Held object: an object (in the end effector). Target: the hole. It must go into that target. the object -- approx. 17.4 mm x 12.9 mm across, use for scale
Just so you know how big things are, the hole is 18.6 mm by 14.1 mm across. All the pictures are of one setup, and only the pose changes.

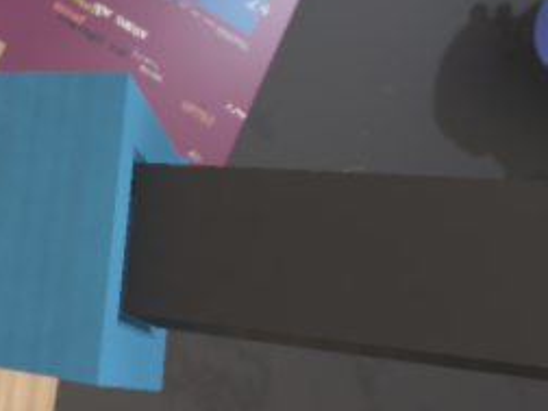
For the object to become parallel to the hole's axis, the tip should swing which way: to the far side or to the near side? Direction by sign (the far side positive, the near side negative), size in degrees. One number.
0
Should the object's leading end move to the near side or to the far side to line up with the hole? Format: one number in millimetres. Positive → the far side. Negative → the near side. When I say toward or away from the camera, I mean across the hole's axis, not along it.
0.0
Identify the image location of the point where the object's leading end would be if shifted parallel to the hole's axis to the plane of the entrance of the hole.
[146, 251]

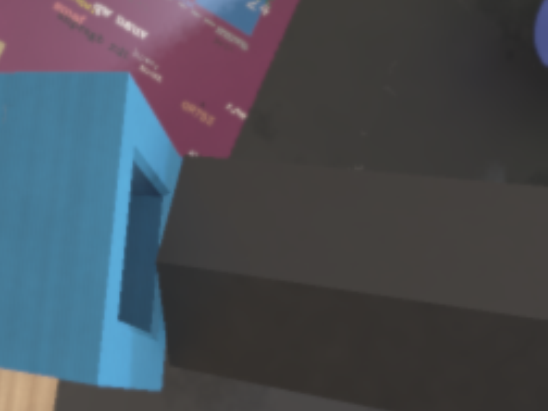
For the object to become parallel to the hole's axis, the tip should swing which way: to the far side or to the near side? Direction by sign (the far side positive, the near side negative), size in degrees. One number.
-1
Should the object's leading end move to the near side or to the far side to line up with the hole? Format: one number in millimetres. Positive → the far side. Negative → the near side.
-5.7
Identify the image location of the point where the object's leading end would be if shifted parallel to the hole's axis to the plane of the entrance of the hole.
[157, 260]

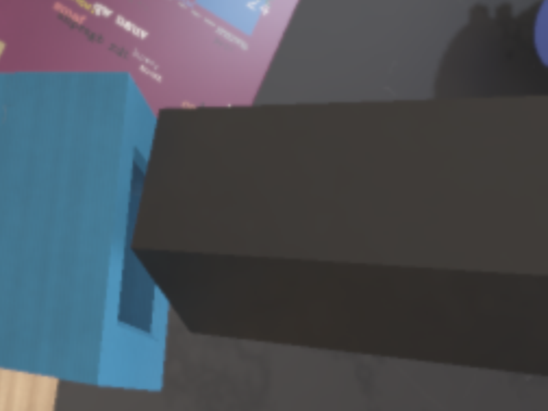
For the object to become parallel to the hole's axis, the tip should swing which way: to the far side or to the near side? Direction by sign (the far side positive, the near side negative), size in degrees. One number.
-9
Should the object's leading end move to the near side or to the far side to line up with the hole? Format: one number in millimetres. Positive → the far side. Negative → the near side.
4.8
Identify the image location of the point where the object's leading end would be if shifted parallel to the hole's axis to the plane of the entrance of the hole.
[138, 222]
